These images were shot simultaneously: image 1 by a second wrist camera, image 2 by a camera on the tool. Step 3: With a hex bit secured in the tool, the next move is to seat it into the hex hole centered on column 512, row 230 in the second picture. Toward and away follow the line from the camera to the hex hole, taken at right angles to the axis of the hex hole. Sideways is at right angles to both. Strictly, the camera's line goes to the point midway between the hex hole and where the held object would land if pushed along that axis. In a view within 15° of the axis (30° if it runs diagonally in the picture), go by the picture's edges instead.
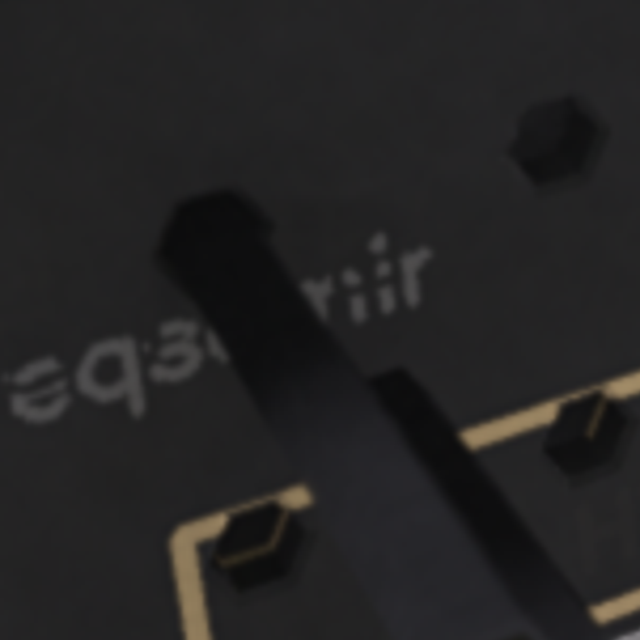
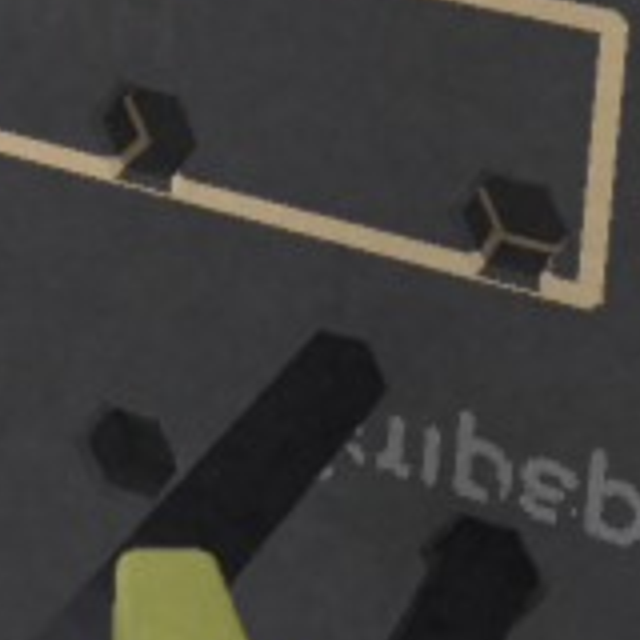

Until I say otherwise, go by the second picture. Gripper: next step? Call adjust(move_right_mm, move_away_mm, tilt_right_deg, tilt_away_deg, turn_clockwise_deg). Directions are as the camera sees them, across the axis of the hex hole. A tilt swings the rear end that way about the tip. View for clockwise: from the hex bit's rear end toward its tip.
adjust(2.9, -11.1, 3, 3, 2)
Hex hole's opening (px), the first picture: x=260, y=551
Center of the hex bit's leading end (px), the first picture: x=384, y=404
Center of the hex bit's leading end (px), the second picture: x=342, y=374
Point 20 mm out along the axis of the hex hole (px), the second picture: x=390, y=416
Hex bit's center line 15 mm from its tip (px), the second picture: x=232, y=502
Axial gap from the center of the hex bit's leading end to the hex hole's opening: 3.4 mm
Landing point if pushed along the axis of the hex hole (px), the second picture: x=363, y=344
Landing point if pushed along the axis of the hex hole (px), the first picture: x=365, y=378
